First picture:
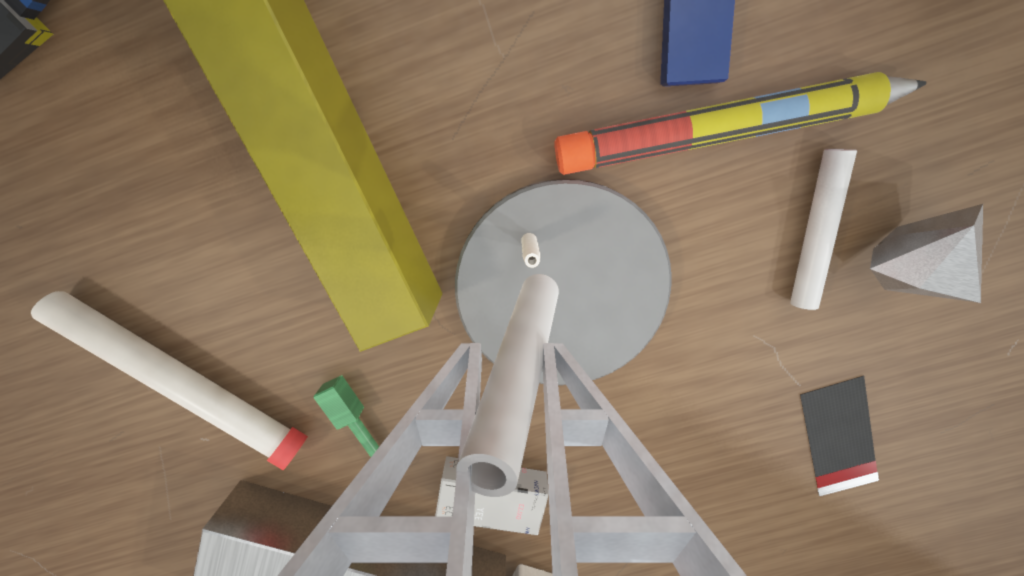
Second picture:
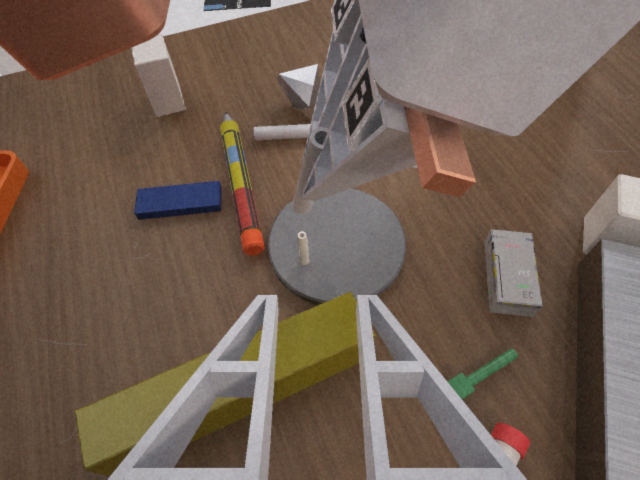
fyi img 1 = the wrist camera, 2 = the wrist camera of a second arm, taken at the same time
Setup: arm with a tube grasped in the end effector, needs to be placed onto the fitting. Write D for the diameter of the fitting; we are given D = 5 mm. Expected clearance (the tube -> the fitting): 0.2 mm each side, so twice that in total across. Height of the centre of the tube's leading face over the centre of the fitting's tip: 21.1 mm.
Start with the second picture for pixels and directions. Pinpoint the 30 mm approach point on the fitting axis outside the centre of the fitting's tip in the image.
(298, 194)
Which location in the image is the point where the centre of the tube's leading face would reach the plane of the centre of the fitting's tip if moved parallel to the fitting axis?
(304, 233)
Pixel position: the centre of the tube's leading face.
(301, 205)
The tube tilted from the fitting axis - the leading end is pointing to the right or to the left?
left
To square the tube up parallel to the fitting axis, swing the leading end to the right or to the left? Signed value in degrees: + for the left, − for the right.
-10
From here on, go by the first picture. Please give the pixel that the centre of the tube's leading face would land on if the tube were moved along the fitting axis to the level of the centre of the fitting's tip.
(535, 264)
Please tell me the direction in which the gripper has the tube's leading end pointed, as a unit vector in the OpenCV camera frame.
[0.19, -0.48, 0.85]
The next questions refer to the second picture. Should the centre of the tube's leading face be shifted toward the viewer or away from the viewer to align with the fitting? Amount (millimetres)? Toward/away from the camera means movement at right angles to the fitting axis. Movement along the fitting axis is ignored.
0.9 mm toward
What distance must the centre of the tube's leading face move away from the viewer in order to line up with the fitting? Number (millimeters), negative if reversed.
-0.9
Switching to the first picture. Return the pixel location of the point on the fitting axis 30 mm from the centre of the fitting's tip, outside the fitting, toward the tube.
(538, 299)
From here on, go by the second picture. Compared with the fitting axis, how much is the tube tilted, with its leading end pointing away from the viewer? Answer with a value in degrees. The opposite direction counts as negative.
12
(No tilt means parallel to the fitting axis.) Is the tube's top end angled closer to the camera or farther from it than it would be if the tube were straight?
It's angled closer to the camera.
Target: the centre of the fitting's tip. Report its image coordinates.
(302, 235)
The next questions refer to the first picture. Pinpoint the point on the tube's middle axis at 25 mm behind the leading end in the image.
(520, 357)
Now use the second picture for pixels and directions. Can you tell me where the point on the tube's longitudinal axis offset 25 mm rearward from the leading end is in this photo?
(310, 176)
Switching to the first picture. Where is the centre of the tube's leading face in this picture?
(540, 289)
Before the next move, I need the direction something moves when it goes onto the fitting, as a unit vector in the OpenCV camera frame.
[0.00, -0.32, 0.95]
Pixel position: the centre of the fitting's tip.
(532, 260)
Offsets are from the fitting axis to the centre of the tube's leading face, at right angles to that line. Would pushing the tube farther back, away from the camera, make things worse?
Yes
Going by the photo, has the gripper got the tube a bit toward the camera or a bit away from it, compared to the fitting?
A bit away from the camera, 1.2 mm.
